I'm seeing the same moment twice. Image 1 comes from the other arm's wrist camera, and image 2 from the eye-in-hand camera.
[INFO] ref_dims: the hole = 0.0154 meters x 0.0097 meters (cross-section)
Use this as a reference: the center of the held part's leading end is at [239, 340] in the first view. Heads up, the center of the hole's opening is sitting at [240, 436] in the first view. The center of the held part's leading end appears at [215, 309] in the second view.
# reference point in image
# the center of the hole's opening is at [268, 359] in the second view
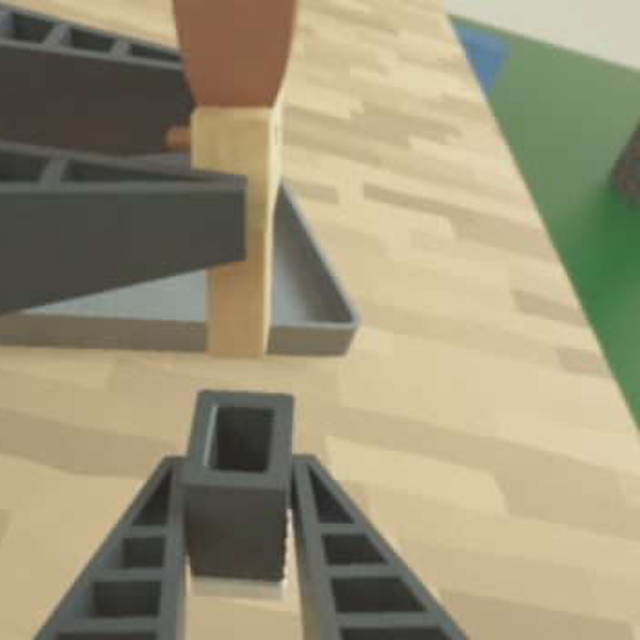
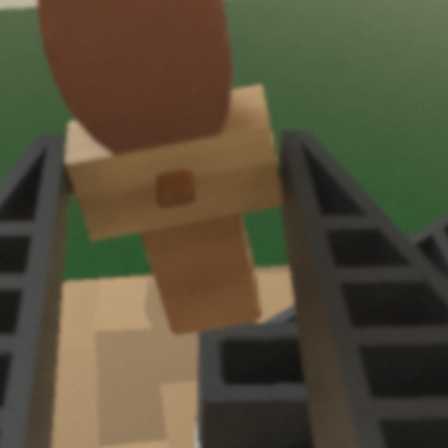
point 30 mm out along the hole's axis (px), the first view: [237, 281]
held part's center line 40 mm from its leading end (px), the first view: [241, 74]
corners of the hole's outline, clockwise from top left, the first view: [216, 403], [272, 406], [266, 471], [205, 468]
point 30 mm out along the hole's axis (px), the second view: [278, 221]
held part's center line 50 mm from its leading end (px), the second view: [144, 46]
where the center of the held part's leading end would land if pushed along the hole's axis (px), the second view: [213, 364]
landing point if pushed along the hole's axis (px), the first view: [240, 399]
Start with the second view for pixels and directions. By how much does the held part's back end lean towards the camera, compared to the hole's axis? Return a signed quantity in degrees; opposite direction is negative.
2
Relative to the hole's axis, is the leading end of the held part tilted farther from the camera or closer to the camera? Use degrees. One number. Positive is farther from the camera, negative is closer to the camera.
2
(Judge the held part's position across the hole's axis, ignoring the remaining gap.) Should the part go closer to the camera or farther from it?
Farther
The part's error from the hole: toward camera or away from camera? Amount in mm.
Toward camera, 2 mm.
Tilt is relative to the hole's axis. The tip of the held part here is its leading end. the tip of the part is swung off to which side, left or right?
right
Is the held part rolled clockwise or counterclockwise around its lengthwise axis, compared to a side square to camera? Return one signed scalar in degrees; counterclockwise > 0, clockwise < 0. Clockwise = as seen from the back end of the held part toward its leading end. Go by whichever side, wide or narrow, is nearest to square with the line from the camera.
-8
